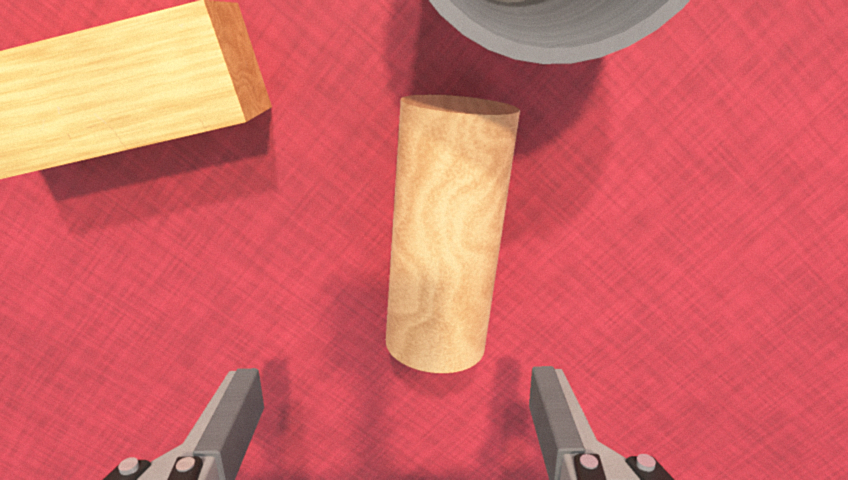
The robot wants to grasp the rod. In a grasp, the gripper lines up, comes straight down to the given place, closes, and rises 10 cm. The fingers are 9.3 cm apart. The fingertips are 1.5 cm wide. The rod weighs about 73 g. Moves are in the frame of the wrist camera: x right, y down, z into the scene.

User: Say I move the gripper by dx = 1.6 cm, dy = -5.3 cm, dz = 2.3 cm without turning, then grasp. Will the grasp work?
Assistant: Yes

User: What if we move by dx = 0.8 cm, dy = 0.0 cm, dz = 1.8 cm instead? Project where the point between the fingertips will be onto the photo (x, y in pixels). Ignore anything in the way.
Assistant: [418, 374]

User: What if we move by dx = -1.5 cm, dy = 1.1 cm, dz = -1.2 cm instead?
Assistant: [349, 432]
